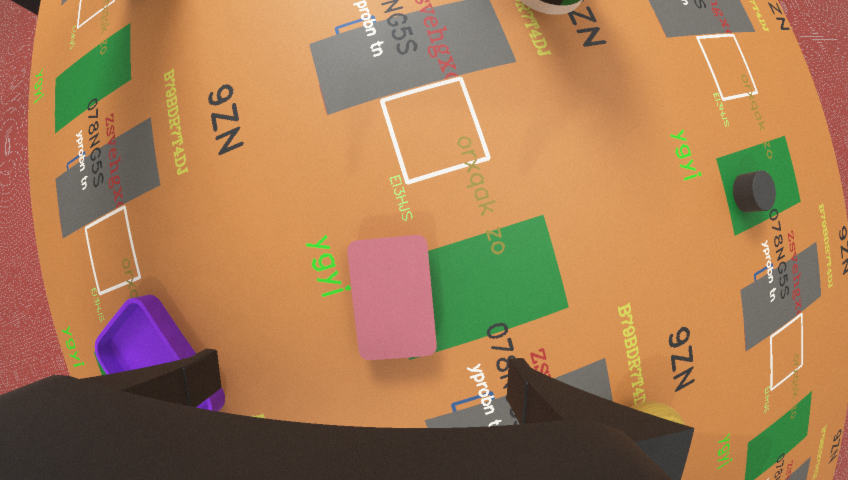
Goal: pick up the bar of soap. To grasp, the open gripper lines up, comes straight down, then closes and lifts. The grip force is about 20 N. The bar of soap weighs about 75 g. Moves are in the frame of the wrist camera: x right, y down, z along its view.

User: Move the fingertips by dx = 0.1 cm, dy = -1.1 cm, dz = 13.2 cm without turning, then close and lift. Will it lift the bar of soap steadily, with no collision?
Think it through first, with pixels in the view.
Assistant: Open fingertips: (312, 295) and (469, 296)
Their height above the table: 0.8 cm
Way in: clear.
The fingers overlap it by 1.5 cm from their tips.
Width at the pads: 5.2 cm
Once gripped, the pads press on it about 5° from head-on.
Weight: about 75 g
Center of mass: (393, 296), 0.1 cm horizontally from the middle of where it's gripped
The pads can hold that.
Answer: Yes
